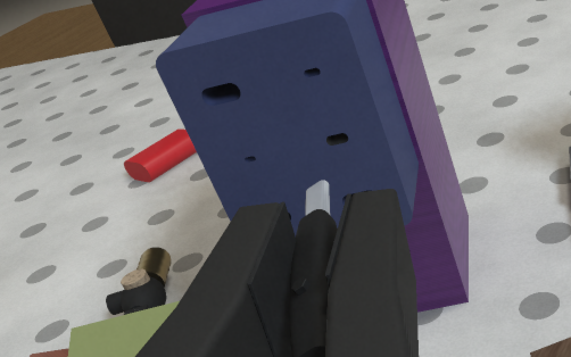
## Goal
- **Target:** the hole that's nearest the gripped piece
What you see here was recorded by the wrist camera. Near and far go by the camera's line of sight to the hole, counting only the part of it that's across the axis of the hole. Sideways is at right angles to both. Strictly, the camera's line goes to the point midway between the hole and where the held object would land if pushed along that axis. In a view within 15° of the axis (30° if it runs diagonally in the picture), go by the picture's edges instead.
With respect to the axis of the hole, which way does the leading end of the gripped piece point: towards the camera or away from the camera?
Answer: Away
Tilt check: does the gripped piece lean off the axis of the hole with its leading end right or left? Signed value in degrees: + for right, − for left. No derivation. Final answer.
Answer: -9
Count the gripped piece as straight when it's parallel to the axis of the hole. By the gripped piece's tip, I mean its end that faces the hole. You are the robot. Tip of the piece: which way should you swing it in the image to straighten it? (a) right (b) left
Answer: a
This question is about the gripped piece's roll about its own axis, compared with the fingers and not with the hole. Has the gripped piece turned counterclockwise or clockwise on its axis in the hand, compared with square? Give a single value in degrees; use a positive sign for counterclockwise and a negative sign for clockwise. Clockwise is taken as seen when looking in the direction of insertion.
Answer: 24
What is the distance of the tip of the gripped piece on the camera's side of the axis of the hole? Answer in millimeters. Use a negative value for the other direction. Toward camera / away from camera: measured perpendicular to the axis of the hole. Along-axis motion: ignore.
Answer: 3.2
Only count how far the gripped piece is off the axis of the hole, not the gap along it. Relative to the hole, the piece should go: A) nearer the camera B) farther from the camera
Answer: B
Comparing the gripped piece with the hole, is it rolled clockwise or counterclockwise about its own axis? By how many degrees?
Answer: 18° counterclockwise
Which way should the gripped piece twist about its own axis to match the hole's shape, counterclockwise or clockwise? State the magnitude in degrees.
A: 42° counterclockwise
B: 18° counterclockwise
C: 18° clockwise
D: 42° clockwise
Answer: C
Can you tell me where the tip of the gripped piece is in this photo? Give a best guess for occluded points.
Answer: [317, 188]
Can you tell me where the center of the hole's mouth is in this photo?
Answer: [337, 139]
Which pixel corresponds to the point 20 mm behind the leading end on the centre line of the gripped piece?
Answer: [317, 246]
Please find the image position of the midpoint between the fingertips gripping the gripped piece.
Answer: [329, 246]
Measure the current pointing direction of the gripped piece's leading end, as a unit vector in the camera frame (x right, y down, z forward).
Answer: [-0.19, -0.45, 0.87]
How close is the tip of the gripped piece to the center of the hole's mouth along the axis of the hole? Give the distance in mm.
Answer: 26.0 mm
